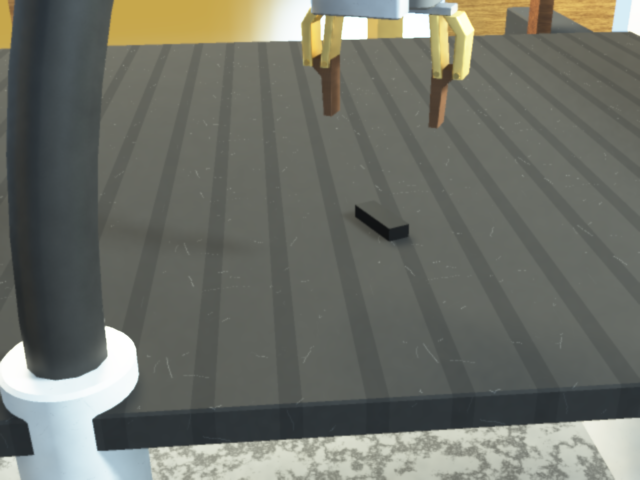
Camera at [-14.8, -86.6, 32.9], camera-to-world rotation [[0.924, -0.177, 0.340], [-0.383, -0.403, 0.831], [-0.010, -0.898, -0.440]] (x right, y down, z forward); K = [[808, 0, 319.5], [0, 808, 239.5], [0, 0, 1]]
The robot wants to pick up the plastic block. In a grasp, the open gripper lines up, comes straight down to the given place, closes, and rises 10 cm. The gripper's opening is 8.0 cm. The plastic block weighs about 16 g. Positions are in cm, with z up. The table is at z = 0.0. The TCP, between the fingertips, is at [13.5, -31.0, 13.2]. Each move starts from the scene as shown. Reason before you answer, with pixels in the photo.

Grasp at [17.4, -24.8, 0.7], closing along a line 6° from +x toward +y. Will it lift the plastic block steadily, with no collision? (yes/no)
Open fingertips: [351, 231] and [422, 213]
Their height above the table: 0.7 cm
Way in: clear.
The fingers overlap it by 0.7 cm from their tips.
Width at the pads: 2.1 cm
Once gripped, the pads press on it head-on.
Weight: about 16 g
Center of mass: [381, 220], 0.7 cm horizontally from the middle of where it's gripped
The pads can hold that.
Answer: yes

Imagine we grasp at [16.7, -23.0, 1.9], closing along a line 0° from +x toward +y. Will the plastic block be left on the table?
Open fingertips: [334, 211] and [409, 197]
Their height above the table: 1.9 cm
Way in: clear.
Between the pads: nothing. They close 0.6 cm short of it.
Answer: Yes.
